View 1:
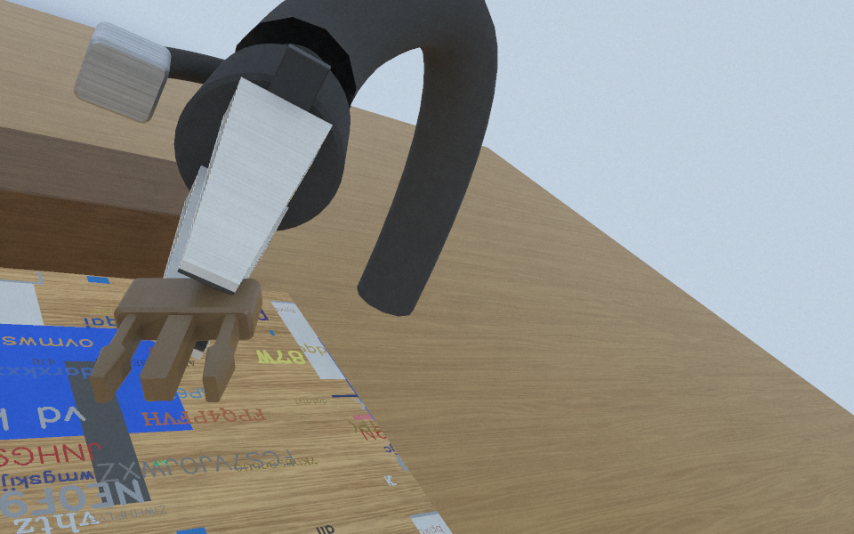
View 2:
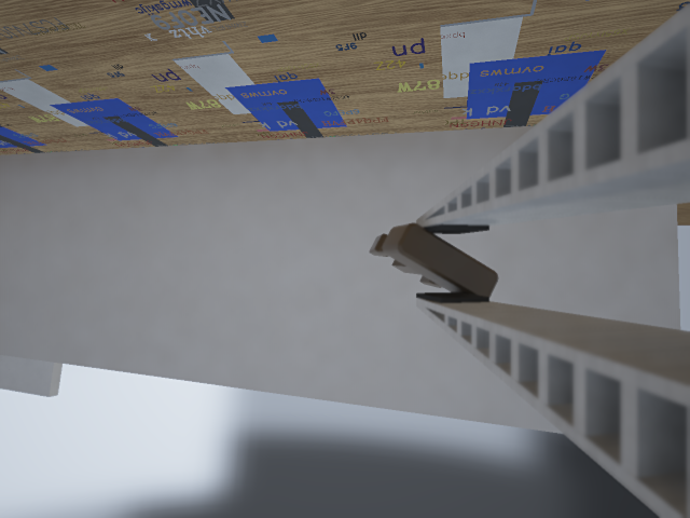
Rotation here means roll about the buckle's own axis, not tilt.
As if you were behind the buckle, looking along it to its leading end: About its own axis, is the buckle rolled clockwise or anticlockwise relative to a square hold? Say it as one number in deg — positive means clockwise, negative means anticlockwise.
29

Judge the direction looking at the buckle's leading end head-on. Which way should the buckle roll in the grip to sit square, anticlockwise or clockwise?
Clockwise

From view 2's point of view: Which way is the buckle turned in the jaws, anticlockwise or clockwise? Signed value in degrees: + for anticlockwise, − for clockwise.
-29

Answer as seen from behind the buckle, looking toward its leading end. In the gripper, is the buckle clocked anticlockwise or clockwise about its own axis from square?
Clockwise
